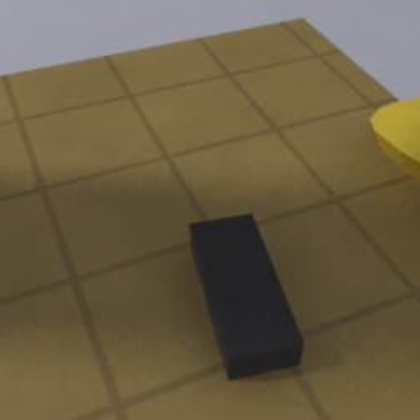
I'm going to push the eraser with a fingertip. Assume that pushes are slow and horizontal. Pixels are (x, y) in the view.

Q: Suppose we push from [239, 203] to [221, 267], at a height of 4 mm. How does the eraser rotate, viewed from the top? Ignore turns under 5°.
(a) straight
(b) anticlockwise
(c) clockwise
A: b
